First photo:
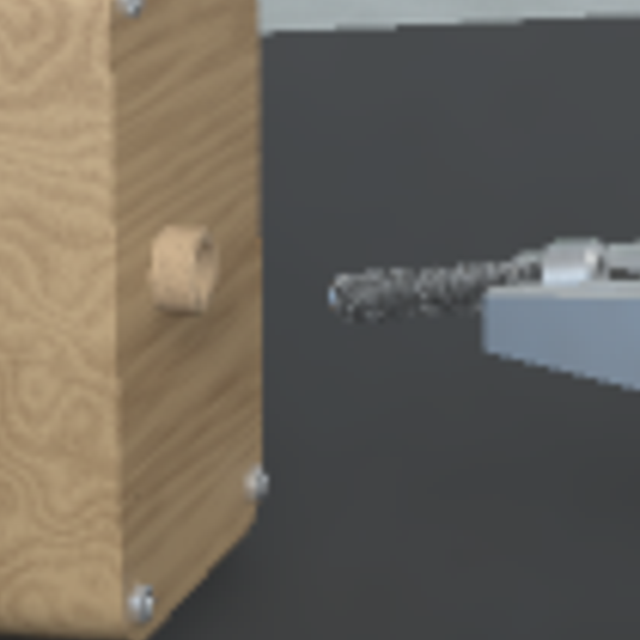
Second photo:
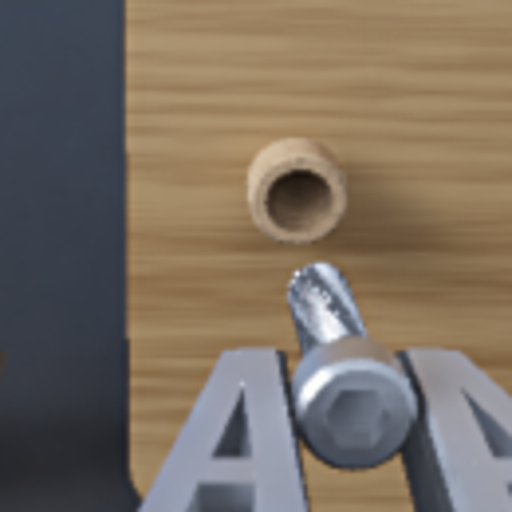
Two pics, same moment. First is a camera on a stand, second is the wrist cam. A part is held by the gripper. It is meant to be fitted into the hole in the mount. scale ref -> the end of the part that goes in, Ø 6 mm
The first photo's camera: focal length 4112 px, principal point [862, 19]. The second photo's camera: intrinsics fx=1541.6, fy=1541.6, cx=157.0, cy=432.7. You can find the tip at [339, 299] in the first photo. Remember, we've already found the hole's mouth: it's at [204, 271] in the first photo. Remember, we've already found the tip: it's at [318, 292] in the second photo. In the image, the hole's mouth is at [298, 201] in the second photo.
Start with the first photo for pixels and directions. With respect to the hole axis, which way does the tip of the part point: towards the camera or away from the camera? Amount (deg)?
Away, 2°
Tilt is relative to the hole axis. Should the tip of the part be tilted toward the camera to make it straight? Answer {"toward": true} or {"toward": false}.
{"toward": true}
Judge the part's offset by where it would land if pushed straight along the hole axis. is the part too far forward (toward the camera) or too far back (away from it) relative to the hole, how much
too far back, 1 mm
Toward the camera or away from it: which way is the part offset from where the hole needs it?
Away
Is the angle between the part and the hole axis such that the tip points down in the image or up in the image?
Down
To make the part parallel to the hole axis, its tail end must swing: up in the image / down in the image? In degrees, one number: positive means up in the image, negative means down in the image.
-8
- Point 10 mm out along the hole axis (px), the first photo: [285, 275]
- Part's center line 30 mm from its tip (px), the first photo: [583, 279]
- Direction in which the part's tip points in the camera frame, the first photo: [-0.98, 0.09, 0.17]
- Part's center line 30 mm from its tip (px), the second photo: [353, 408]
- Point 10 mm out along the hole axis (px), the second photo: [306, 239]
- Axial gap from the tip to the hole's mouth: 16 mm
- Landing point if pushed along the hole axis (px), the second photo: [304, 225]
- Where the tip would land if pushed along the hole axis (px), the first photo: [206, 291]
